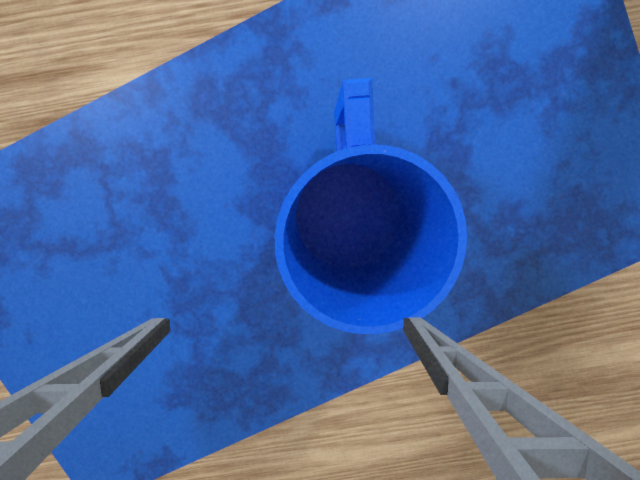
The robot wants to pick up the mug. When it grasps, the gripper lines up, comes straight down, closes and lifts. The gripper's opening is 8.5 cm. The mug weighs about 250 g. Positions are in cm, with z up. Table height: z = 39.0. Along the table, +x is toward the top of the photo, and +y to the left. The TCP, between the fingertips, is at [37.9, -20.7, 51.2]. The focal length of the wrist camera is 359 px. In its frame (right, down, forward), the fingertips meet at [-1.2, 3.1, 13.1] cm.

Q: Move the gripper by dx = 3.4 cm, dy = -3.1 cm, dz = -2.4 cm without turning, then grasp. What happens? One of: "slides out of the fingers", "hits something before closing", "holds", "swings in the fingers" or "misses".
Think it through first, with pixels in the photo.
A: Open fingertips: [262, 223] and [465, 223]
Their height above the table: 9.9 cm
Way in: clear.
The fingers overlap it by 0.6 cm from their tips.
Width at the pads: 7.5 cm
Once gripped, the pads press on it about 10° from head-on.
Weight: about 250 g
Center of mass: [354, 213], 0.6 cm horizontally from the middle of where it's gripped
The pads can hold that.
Answer: holds
